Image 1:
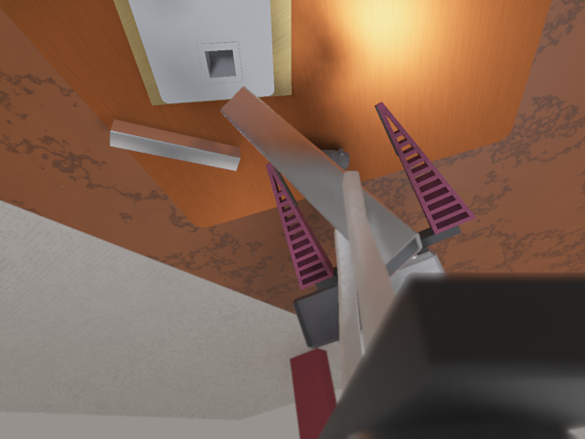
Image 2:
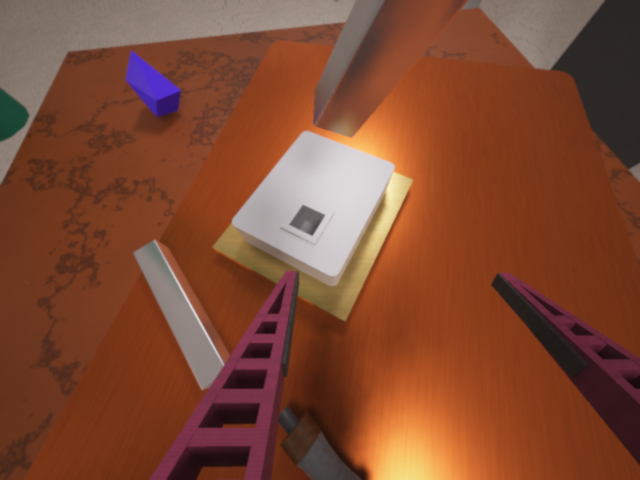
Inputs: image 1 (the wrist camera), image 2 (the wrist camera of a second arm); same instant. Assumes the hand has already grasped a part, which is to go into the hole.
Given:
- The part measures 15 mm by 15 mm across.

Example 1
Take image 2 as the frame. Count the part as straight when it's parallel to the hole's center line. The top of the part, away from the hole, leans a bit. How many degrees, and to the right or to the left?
23° to the right
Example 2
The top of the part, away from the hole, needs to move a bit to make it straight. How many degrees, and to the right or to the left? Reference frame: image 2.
23° to the left
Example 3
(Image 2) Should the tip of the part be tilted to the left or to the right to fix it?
The tip should be tilted to the right.
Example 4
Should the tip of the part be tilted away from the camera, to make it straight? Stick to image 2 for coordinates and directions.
No
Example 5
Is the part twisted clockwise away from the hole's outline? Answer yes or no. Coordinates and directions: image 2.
No
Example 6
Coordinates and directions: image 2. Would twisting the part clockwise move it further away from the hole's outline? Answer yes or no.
No
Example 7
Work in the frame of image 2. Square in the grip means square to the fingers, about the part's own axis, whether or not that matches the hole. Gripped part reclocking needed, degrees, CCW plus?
-29°
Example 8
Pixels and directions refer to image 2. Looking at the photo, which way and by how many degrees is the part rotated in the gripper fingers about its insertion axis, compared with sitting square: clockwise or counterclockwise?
counterclockwise, 29°
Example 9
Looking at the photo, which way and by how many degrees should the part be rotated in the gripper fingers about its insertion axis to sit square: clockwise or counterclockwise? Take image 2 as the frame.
clockwise, 29°
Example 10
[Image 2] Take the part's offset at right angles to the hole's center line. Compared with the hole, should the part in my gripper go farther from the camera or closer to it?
It should go closer to the camera.
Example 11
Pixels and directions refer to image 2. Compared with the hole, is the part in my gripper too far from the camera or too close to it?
It's too far from the camera.
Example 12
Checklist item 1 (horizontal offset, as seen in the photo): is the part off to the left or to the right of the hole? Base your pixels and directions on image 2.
Right
